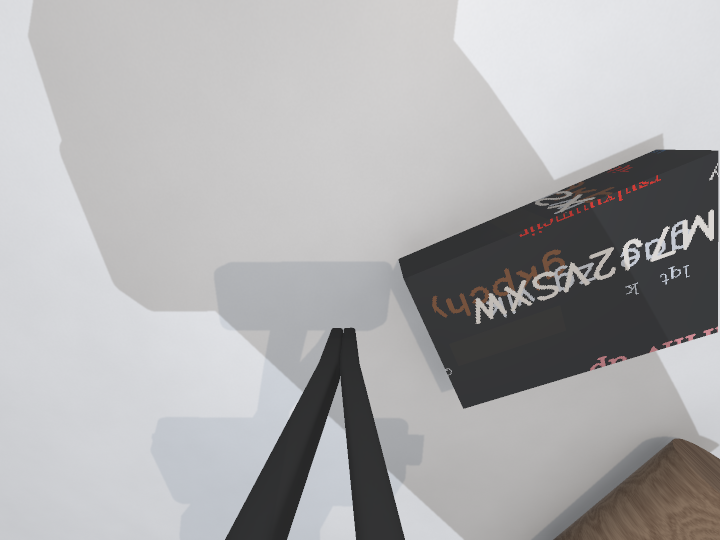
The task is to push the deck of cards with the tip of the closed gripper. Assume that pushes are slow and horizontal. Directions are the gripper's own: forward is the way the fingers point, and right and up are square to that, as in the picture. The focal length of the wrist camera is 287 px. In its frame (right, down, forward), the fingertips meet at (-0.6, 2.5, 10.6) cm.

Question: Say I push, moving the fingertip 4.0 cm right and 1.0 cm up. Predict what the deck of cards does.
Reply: It slides along with almost no turn.

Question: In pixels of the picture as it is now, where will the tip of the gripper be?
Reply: (456, 312)

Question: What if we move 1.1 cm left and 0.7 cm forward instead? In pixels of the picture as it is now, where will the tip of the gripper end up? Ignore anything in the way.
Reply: (316, 327)

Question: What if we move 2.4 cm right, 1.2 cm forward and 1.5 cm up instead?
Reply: (408, 287)

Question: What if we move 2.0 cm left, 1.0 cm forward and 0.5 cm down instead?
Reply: (297, 333)
